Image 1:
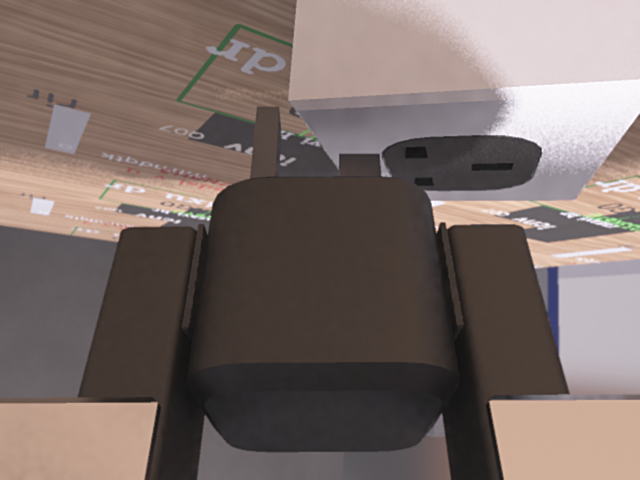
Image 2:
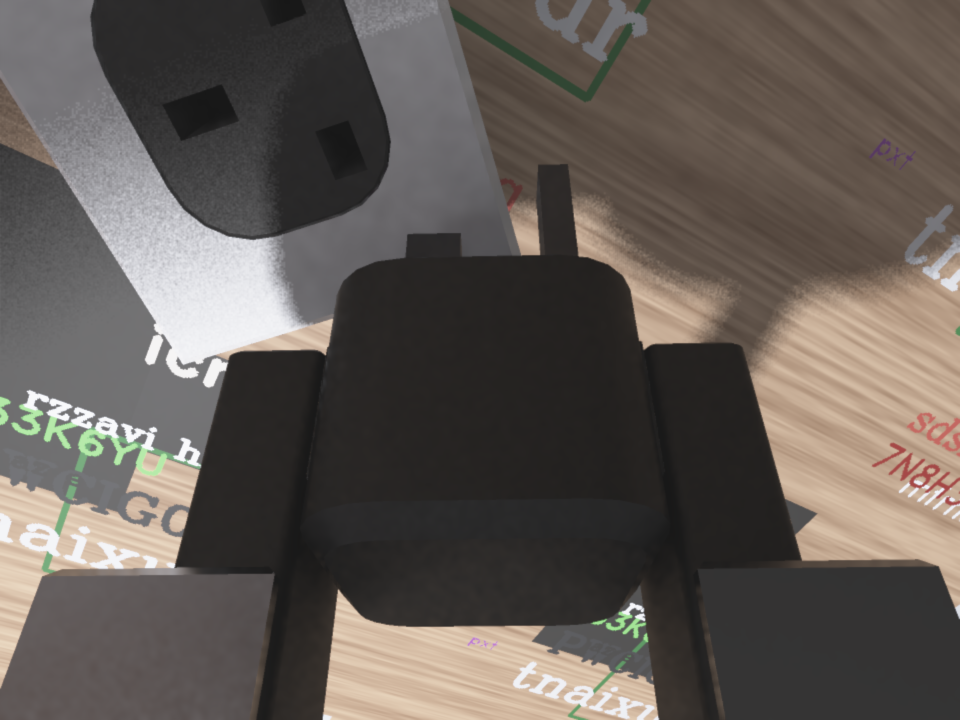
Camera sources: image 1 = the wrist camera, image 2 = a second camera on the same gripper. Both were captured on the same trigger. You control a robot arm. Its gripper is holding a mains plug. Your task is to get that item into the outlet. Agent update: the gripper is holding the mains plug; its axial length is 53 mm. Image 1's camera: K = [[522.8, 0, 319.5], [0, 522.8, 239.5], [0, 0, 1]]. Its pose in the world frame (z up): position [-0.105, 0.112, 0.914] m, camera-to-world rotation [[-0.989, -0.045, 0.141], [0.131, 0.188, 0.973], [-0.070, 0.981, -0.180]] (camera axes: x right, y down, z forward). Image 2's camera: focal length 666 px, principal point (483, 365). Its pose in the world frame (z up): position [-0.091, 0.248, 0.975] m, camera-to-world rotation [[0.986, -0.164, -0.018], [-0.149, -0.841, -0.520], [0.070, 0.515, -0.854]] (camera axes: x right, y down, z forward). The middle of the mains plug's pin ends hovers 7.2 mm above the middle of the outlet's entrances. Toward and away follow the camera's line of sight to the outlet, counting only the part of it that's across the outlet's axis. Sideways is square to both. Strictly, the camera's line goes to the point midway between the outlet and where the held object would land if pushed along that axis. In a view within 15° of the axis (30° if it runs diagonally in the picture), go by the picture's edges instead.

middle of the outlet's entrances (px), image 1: (459, 167)
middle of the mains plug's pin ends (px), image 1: (321, 159)
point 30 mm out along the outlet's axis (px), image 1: (456, 291)
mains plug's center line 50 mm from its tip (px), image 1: (323, 408)
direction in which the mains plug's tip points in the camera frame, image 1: [0.00, -0.82, 0.57]
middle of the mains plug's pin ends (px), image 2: (484, 239)
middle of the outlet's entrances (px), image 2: (249, 96)
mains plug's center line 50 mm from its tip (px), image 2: (486, 566)
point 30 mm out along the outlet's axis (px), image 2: (183, 145)
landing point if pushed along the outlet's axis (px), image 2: (481, 223)
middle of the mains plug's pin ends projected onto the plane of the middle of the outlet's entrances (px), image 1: (323, 125)
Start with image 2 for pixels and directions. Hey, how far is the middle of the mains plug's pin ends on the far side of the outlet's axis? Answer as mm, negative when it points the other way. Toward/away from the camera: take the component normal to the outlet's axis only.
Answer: 6.9
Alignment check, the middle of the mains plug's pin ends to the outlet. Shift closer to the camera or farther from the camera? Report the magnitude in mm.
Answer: closer, 6.9 mm
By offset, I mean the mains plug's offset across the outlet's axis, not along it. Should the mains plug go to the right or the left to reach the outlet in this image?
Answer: The left
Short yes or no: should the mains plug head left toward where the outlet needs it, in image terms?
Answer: Yes
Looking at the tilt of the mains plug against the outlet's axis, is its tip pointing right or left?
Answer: left
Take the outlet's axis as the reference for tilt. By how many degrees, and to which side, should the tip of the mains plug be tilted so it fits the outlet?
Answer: 5° to the right
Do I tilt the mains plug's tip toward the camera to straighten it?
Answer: No.
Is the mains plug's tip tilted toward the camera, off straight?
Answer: Yes.
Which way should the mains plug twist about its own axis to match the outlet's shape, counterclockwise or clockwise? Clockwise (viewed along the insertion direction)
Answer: counterclockwise
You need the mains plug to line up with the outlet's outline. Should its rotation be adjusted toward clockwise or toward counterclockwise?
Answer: It should be adjusted toward counterclockwise.
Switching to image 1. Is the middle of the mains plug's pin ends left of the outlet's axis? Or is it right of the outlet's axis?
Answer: left
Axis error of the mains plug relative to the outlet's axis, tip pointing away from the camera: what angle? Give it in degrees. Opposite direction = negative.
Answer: 24
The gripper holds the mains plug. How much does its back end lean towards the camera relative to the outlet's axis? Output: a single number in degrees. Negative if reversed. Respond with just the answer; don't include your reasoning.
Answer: 24
